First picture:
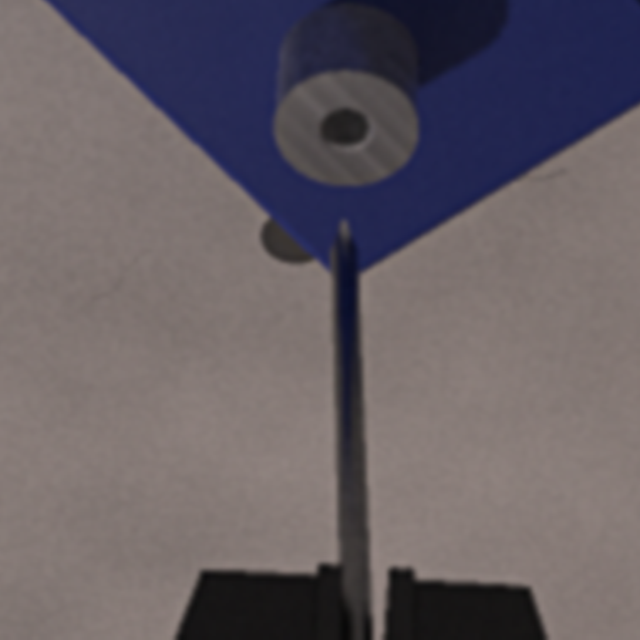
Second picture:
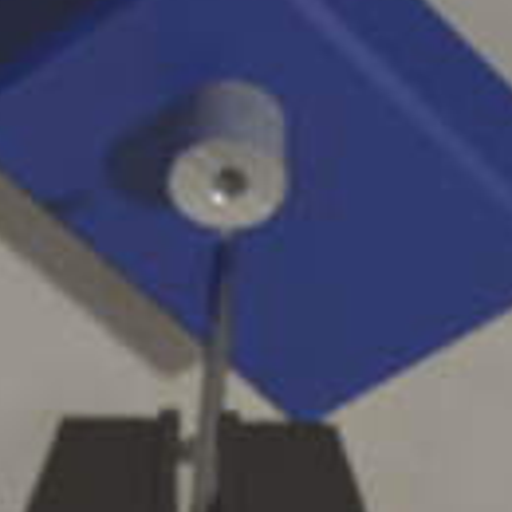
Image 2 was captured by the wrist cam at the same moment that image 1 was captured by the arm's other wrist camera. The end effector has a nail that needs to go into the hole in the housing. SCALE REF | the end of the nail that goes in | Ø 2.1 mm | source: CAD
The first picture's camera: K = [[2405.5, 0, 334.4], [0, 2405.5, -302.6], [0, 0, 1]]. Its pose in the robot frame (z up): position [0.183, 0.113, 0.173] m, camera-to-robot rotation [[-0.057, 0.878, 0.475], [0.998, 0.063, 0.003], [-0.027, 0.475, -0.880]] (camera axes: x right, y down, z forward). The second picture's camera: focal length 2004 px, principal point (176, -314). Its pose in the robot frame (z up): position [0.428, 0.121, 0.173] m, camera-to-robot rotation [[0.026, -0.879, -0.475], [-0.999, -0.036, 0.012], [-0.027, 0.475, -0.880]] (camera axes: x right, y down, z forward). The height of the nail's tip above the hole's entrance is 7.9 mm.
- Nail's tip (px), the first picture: (343, 221)
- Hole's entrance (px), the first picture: (346, 129)
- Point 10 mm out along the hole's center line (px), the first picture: (343, 218)
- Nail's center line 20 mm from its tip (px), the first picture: (350, 444)
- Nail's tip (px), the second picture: (226, 226)
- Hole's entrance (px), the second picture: (227, 184)
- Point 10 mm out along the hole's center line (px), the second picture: (226, 261)
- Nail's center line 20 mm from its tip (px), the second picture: (213, 386)
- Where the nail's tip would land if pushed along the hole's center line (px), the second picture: (227, 166)
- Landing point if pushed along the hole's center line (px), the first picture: (346, 152)
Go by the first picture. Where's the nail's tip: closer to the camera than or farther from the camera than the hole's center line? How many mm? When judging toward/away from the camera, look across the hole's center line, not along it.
2.2 mm farther
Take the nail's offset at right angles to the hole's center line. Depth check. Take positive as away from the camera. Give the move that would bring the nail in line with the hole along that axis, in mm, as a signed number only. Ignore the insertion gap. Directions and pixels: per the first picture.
-2.2
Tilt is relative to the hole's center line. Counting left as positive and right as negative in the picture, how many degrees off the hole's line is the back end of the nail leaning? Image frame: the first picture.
-3°
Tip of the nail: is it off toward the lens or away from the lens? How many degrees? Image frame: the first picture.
Toward the lens, 5°
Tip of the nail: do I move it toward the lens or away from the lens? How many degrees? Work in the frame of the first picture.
Away from the lens, 5°
